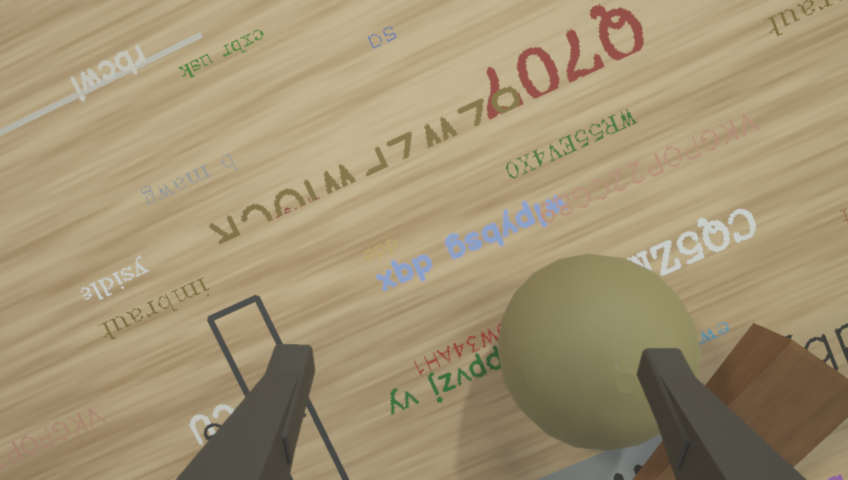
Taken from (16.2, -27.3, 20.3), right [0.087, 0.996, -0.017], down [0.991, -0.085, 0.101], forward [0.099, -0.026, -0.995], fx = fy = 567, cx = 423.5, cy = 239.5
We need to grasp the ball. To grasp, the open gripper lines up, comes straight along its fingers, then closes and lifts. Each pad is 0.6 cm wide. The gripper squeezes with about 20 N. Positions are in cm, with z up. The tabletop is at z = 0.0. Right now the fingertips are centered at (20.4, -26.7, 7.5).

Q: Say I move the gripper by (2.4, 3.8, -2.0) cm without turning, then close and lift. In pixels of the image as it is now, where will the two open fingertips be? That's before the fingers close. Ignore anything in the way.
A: (477, 411) and (756, 414)

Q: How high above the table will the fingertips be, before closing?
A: 5.5 cm

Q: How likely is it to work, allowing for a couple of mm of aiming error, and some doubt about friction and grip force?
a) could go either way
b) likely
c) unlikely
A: c
